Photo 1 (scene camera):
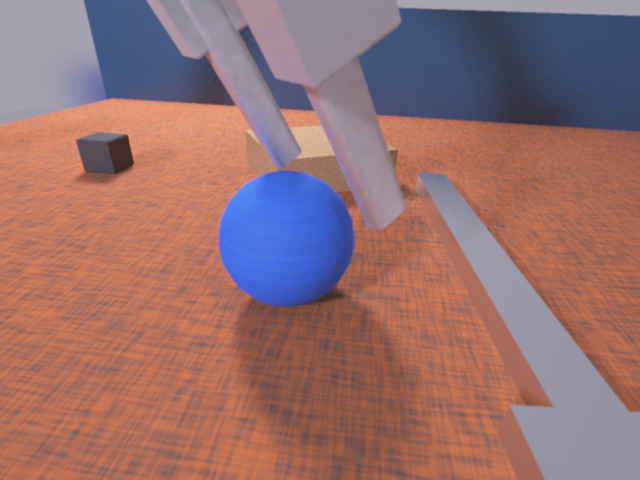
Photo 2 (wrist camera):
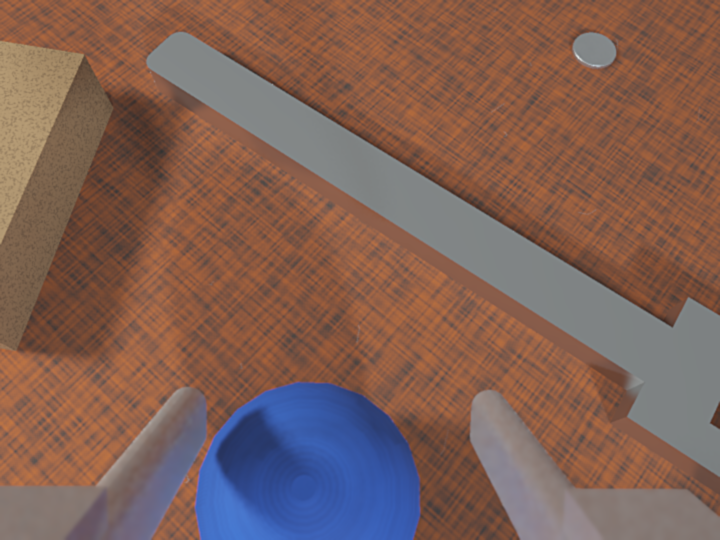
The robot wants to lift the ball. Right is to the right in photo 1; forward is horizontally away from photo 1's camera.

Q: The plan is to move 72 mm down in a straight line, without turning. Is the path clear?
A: No.
